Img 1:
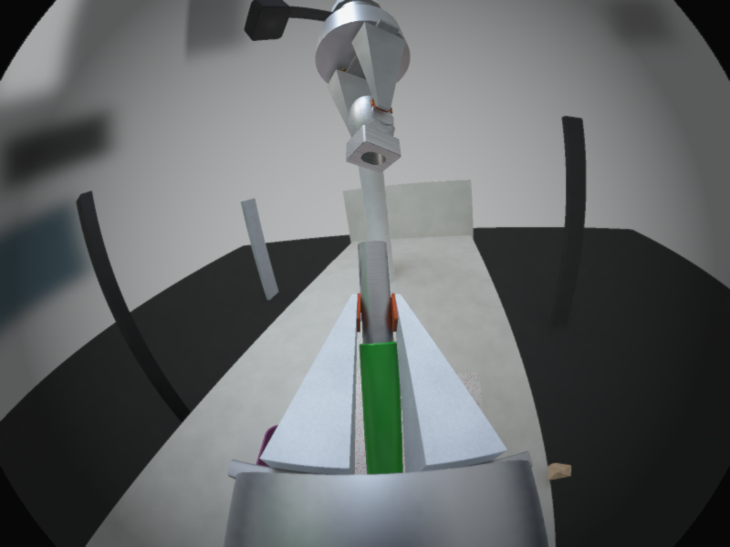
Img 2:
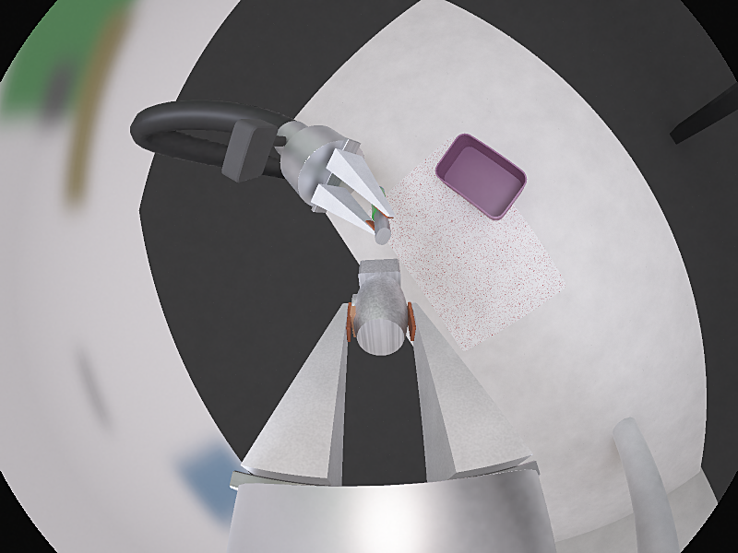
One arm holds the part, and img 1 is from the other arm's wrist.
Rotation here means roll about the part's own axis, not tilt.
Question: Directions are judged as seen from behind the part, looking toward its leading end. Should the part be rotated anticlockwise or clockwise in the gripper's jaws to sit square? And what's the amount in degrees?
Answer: 4.4° clockwise
